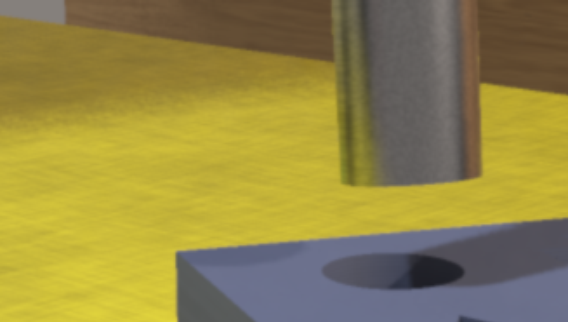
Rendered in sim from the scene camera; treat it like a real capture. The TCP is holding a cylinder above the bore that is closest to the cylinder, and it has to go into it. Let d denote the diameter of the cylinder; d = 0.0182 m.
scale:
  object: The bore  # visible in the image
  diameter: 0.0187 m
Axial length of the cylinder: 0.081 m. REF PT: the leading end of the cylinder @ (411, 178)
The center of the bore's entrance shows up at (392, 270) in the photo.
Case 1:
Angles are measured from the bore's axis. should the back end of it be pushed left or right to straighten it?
right
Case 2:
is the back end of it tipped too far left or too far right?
left
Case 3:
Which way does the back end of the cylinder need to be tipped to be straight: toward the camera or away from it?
The back end needs to be tipped toward the camera.
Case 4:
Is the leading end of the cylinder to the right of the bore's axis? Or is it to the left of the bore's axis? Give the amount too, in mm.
Right, 2.2 mm
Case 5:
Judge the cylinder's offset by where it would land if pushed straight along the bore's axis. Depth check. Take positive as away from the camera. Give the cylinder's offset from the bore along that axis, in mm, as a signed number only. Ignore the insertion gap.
-1.5
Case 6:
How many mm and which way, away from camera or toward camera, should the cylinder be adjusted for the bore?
1.5 mm away from the camera.
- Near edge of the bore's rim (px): (392, 289)
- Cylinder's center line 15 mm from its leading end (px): (406, 60)
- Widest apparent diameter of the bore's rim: 143 px
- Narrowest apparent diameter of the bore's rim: 37 px
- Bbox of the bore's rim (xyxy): [321, 253, 464, 289]
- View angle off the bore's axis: 75°
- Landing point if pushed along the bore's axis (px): (409, 273)
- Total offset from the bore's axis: 2.6 mm
